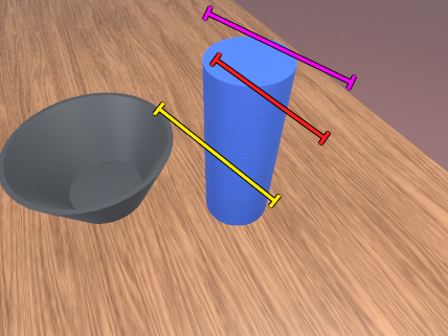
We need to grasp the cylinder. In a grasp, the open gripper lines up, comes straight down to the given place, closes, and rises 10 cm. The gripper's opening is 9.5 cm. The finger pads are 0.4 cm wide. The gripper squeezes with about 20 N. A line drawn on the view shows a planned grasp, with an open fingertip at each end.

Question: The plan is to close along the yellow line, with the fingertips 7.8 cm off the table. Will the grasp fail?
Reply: Yes
